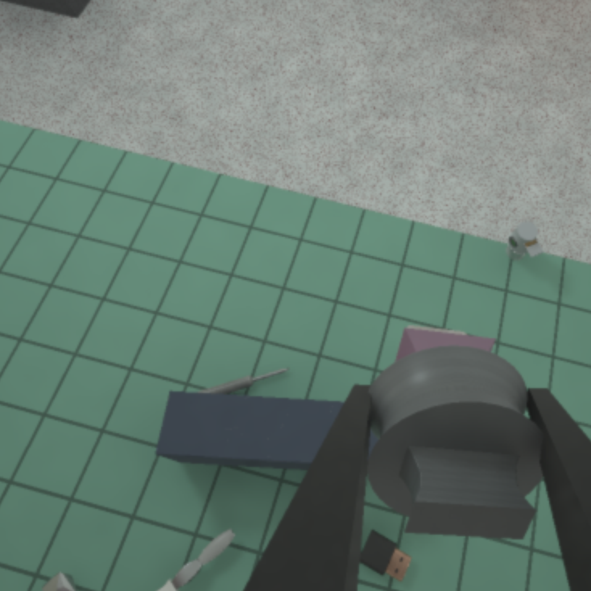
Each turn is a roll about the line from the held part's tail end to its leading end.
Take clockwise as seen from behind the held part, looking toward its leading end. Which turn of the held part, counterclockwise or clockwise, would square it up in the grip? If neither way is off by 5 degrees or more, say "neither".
Counterclockwise
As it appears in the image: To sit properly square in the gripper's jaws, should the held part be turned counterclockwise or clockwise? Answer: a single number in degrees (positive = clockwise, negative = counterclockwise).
-12.0
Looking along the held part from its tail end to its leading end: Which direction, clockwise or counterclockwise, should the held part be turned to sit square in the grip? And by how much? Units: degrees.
Counterclockwise, 12.0 degrees
